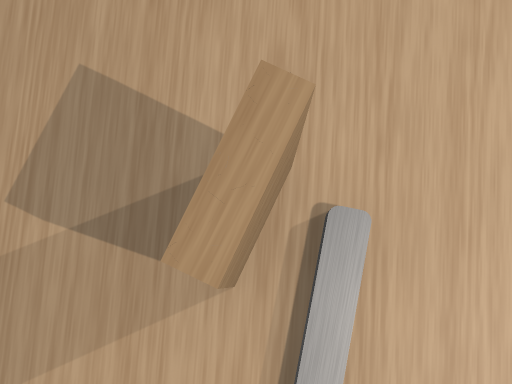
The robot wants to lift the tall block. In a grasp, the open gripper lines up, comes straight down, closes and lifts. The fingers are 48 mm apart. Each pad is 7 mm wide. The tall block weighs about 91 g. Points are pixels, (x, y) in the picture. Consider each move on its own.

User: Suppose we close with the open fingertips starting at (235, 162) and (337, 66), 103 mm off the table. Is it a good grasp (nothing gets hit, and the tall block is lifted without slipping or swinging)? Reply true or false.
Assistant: false

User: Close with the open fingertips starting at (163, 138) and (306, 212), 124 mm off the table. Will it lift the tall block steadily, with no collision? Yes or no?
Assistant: Yes

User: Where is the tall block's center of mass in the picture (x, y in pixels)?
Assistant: (244, 201)

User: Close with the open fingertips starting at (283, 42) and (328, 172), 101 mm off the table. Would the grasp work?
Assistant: No.

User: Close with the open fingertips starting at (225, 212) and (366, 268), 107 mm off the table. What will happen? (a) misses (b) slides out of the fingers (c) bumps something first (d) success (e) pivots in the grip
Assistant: c

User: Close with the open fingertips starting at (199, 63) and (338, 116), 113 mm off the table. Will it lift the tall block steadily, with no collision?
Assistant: Yes.

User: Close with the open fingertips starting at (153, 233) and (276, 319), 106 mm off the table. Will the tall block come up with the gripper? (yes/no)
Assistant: yes

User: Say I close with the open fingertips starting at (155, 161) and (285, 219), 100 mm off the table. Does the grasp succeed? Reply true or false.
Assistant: true

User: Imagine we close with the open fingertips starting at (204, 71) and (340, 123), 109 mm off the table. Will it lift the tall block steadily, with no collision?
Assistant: Yes

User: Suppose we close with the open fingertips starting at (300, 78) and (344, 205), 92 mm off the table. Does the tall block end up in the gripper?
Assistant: No.
